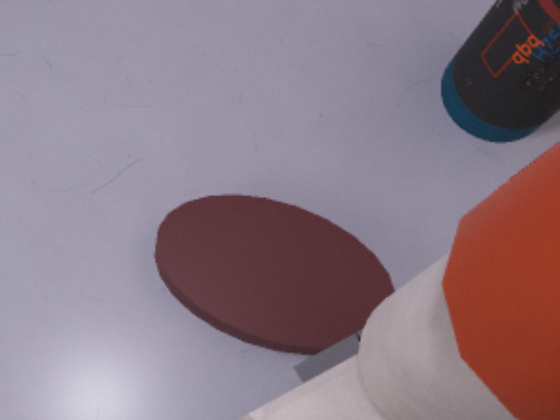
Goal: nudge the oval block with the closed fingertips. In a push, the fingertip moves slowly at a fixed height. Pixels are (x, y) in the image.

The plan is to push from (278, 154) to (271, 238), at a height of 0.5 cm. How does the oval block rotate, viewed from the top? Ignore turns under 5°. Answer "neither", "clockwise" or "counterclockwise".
neither
